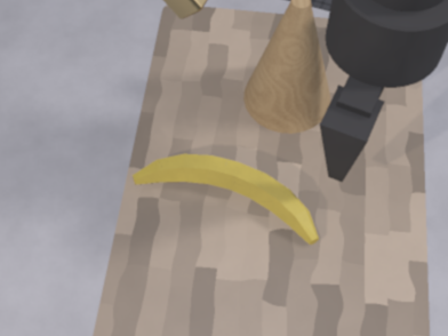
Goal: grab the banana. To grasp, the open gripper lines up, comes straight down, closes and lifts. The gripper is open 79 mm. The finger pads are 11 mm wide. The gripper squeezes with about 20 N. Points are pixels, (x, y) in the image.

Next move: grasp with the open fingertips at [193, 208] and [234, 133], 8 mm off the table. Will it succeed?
Yes.
